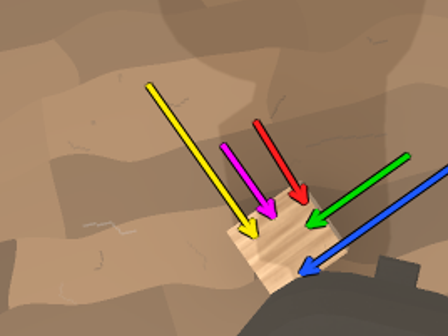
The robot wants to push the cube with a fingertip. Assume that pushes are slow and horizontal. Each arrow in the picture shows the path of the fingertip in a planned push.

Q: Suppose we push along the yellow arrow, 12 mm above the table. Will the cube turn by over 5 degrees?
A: Yes

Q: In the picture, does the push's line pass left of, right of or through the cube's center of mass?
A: Left of it

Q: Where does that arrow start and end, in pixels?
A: From (148, 85) to (254, 235)
